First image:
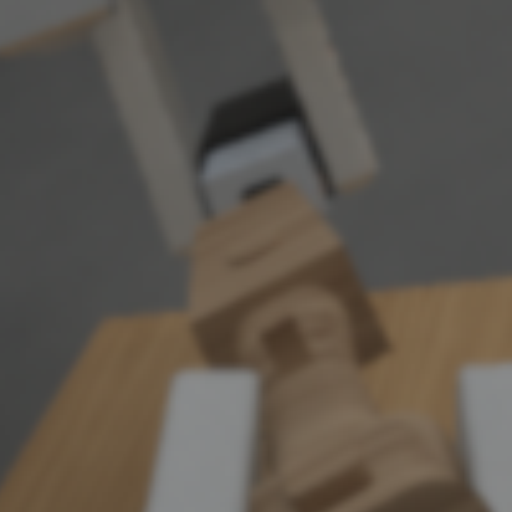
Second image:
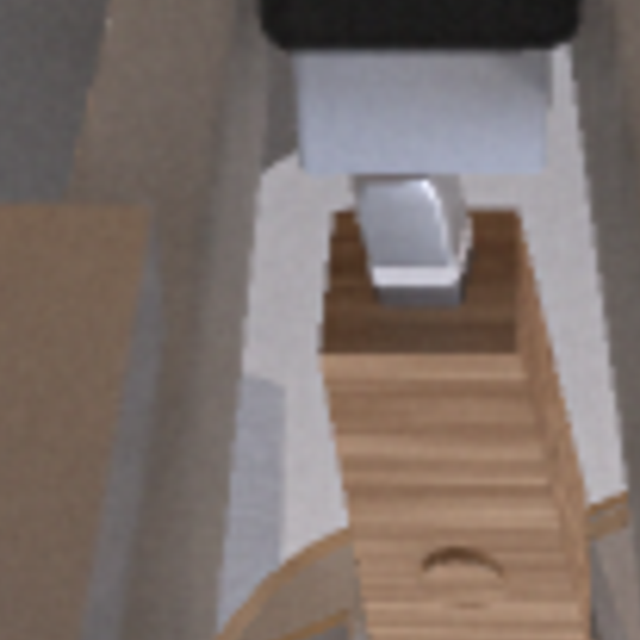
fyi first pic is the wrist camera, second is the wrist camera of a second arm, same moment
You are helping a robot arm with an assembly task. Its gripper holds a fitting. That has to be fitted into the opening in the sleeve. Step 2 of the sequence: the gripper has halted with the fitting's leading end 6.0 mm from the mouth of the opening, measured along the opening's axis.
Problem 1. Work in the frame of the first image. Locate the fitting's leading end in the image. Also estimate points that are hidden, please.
[251, 214]

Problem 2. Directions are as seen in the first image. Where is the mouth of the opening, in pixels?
[264, 196]

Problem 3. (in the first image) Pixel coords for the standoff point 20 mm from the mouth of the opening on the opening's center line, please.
[260, 246]

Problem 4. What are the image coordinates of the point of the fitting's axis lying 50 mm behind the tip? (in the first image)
[299, 359]

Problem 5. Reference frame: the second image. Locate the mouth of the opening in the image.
[421, 90]

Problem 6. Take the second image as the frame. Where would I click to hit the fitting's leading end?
[396, 161]

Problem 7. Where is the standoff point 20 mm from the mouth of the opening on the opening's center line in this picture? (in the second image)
[424, 308]

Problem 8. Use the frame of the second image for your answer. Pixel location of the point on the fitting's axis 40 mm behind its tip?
[476, 540]

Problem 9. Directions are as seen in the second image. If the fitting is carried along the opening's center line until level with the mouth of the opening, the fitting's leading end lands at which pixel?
[394, 91]

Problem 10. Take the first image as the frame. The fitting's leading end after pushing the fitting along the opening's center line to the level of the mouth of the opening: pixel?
[253, 200]

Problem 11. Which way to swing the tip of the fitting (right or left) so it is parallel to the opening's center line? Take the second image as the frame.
Right

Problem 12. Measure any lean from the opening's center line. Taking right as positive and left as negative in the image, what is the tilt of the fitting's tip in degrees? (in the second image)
-7°

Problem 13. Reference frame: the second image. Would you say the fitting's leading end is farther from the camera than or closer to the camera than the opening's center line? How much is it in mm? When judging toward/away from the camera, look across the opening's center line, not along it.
0 mm

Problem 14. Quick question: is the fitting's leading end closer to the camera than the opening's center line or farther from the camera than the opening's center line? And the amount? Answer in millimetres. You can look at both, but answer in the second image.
0 mm

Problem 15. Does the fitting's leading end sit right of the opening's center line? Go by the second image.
No

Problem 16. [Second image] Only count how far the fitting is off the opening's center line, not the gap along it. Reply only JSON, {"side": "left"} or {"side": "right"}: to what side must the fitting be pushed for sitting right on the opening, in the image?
{"side": "right"}

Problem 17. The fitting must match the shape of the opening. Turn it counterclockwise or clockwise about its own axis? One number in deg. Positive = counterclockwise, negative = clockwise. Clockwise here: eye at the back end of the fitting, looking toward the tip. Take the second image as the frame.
-4

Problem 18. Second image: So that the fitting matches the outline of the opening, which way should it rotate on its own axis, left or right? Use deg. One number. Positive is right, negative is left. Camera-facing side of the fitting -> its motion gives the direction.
4

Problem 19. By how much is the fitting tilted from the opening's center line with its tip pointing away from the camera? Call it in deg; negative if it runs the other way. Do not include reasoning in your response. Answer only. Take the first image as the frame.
3
